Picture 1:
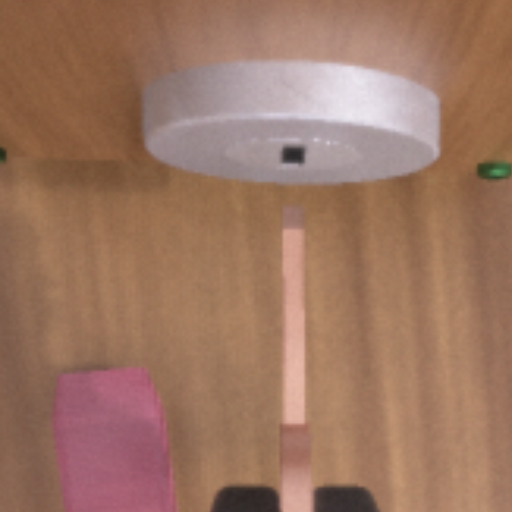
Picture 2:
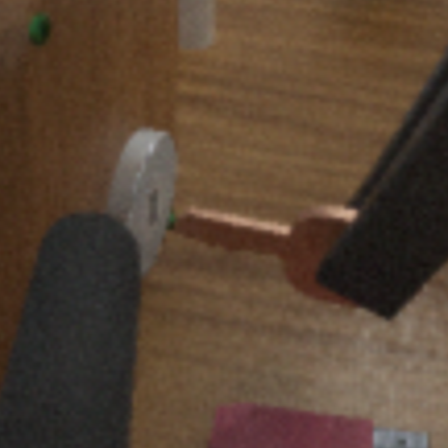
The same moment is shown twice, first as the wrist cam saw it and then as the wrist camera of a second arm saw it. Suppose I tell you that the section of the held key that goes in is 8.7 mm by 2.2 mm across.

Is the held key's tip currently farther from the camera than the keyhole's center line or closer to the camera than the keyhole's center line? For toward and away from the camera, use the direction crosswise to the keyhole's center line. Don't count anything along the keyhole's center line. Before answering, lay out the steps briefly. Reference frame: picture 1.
Picture 1: tip at x=292, y=208, keyhole at x=293, y=154
Picture 2: tip at x=176, y=223, keyhole at x=153, y=207
Let g be the gap along the axis, d the offset away from picture 1's camera, and s the offset to the right in picture 1
s ≈ -0.2 mm
In picture 1 it looks 5.5 mm out along the axis: 0.98 g + 0.21 d = 5.5
In picture 2 it looks 2.2 mm across the axis (down is positive): 0.75 d - 0.66 s = 2.2
Solving: g = 5.0 mm, d = 2.8 mm
Final answer: farther

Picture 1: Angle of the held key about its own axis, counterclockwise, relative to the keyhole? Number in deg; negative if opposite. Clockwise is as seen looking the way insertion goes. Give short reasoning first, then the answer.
Across its tip, its midline runs from x=282, y=207 to x=302, y=208
Matched to the keyhole, that would run from x=282, y=207 to x=302, y=208
So it's rolled about 0°
Final answer: 0
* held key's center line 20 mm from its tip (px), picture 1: x=293, y=390
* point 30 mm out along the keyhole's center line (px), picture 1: x=295, y=434
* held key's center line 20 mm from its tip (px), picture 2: x=269, y=243
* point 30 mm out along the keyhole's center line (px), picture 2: x=294, y=237
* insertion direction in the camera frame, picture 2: [-0.95, -0.18, 0.24]
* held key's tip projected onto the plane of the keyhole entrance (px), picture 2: x=153, y=218
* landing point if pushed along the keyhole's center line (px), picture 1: x=291, y=160
